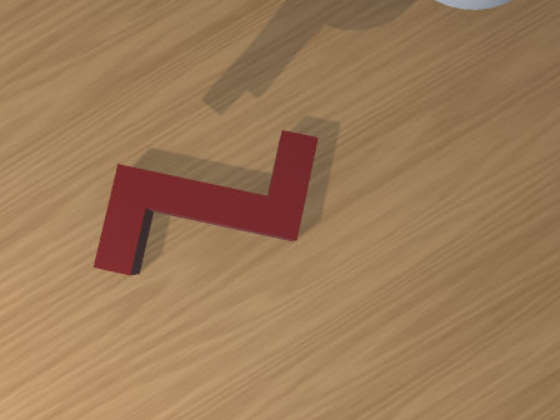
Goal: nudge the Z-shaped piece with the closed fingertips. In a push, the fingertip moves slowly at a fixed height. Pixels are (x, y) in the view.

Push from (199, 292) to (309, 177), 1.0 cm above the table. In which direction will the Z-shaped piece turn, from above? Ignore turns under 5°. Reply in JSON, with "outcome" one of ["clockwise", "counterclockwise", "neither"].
{"outcome": "counterclockwise"}
